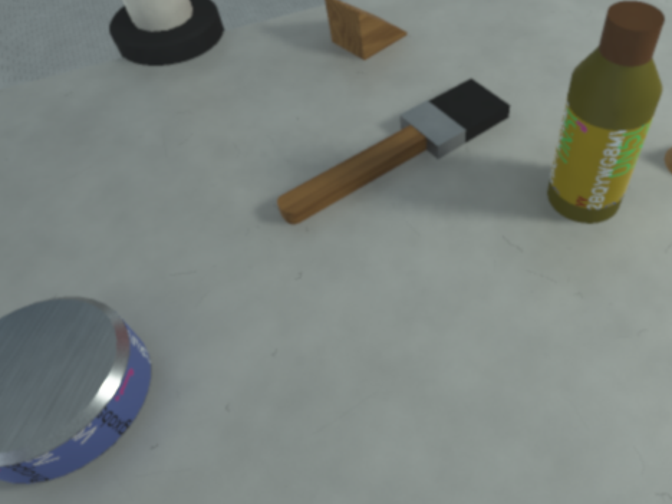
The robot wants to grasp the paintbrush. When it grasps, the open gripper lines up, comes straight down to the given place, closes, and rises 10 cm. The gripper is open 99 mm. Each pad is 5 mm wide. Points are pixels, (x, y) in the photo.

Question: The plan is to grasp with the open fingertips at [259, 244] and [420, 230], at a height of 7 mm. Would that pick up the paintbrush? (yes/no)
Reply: no
